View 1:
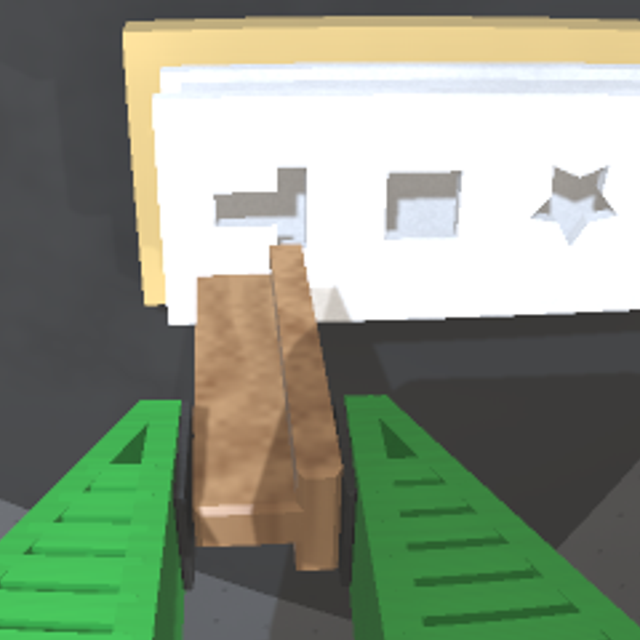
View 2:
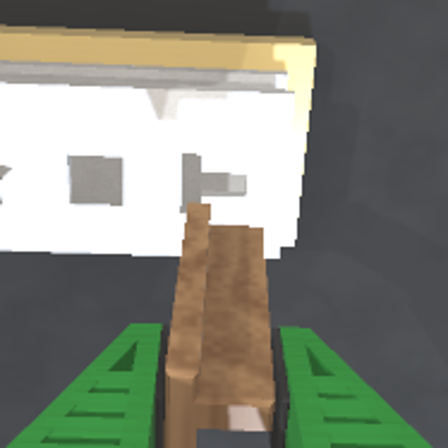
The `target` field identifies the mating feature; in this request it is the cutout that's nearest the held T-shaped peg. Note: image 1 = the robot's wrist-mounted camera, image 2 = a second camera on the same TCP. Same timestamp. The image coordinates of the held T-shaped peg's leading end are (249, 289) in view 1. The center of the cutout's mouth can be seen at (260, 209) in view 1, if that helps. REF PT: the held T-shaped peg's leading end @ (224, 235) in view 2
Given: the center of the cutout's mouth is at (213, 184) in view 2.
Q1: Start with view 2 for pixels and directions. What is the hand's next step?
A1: Tilt the held T-shaped peg's rear end 2° to the right, pivoting on its tip. Move the held T-shaped peg 0.0018 m to the left and 0.0005 m away from the viewer. Then slide it straight in.
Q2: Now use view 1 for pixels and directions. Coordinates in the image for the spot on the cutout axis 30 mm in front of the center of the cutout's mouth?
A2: (263, 314)
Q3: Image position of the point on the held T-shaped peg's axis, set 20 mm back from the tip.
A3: (256, 376)
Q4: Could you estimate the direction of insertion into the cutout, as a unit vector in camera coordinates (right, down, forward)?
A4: [-0.01, -0.46, 0.89]
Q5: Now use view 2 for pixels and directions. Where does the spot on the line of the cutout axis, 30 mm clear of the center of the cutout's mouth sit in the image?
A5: (215, 259)
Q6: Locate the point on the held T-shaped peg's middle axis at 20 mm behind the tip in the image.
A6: (222, 299)
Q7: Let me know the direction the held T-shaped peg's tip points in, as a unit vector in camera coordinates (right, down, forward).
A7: [0.03, -0.47, 0.88]
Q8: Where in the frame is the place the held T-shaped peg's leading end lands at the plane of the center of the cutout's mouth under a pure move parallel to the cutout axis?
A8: (222, 182)
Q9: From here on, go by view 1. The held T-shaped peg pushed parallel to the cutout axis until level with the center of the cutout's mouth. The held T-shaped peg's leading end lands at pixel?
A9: (249, 213)
